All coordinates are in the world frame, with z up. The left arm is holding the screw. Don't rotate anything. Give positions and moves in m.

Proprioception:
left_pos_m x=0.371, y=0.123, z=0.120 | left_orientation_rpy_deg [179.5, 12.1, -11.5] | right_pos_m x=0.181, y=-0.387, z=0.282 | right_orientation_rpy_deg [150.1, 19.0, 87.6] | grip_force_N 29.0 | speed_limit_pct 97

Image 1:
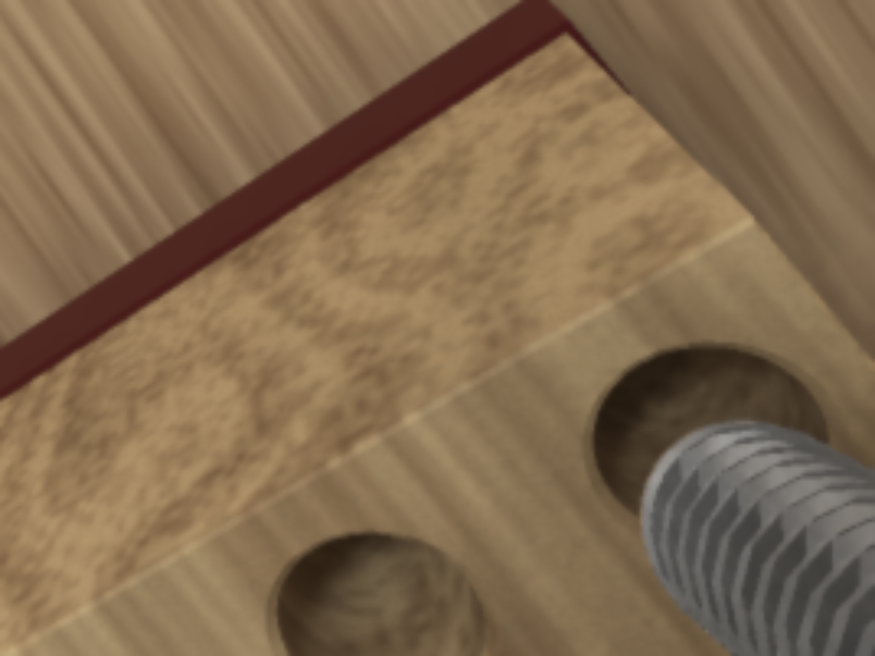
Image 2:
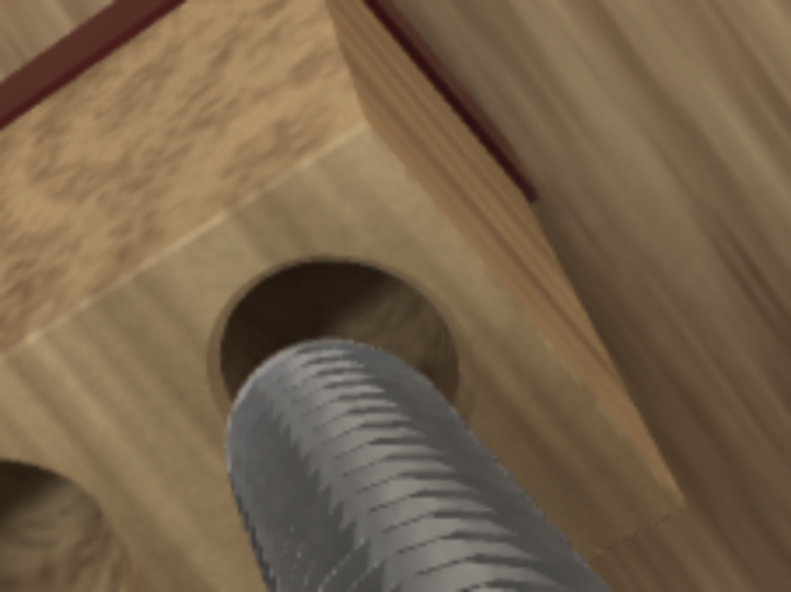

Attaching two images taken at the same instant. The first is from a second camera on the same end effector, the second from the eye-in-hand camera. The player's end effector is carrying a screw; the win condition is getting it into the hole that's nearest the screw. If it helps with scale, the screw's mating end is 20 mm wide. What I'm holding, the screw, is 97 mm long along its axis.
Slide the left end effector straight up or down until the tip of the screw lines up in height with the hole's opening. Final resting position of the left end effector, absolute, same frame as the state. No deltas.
x=0.371, y=0.123, z=0.108

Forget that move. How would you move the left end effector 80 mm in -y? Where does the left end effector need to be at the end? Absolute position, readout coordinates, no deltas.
x=0.371, y=0.043, z=0.120
